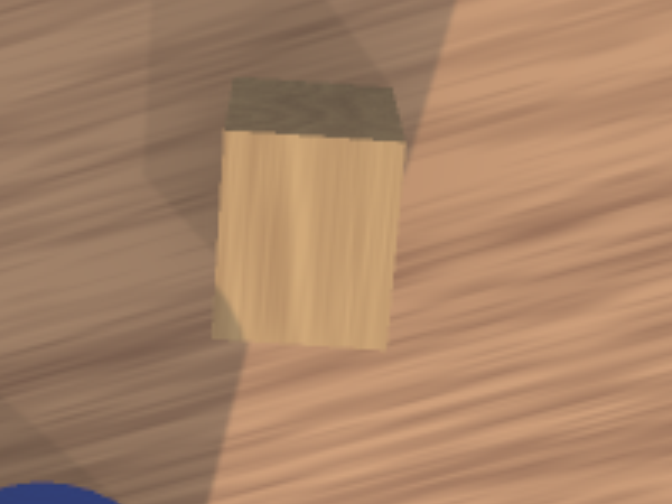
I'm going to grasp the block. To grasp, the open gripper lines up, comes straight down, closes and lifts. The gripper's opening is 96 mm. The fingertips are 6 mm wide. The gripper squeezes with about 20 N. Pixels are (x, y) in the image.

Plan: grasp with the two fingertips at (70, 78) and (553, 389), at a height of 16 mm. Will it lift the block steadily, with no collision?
Yes
